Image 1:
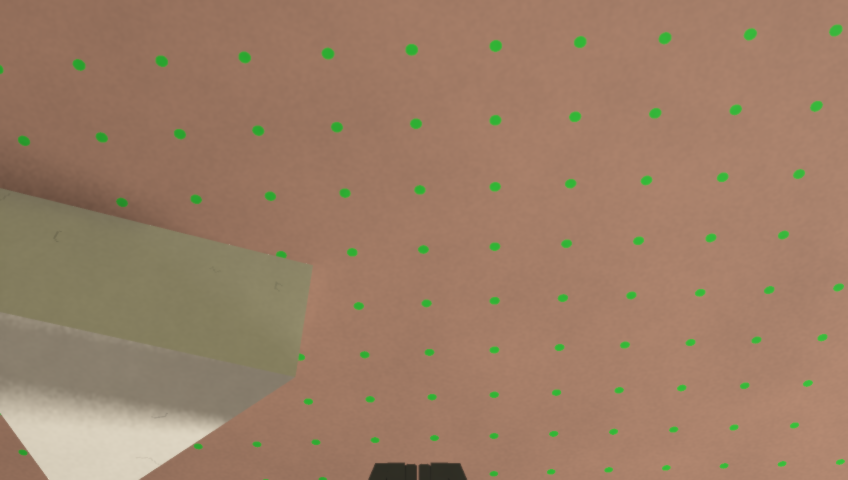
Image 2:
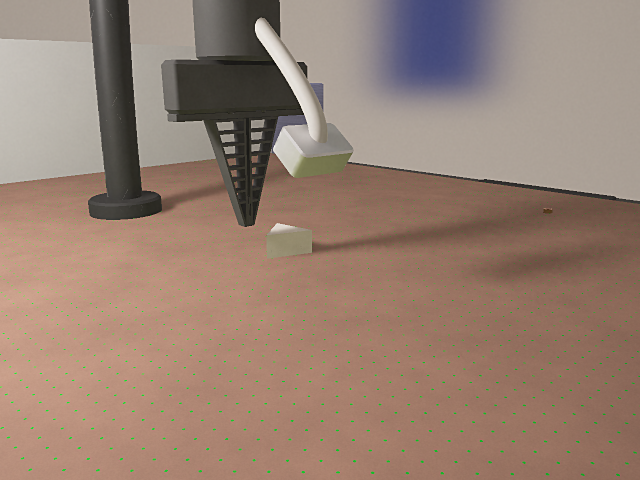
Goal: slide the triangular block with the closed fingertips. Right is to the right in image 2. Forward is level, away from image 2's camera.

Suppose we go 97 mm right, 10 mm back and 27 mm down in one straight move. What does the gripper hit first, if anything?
Nothing
